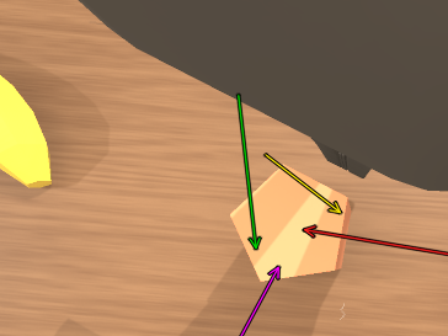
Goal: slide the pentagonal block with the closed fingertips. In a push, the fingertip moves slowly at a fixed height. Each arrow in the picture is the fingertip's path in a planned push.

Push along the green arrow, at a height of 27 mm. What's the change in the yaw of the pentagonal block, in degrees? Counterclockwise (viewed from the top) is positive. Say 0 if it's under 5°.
38
